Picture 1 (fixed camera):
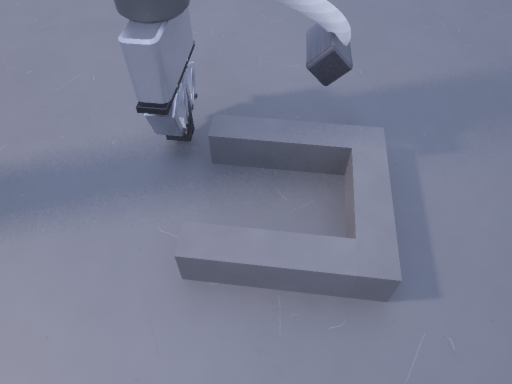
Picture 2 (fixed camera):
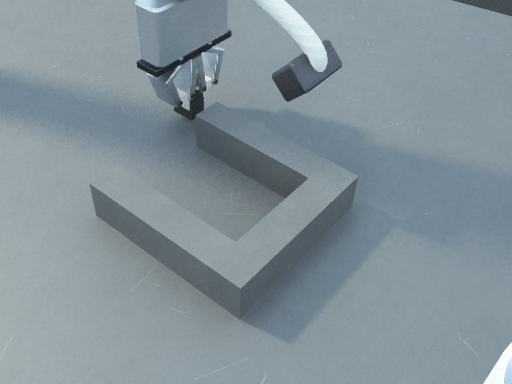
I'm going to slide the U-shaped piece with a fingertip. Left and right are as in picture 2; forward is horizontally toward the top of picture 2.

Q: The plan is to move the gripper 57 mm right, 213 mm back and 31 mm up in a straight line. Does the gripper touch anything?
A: Yes.
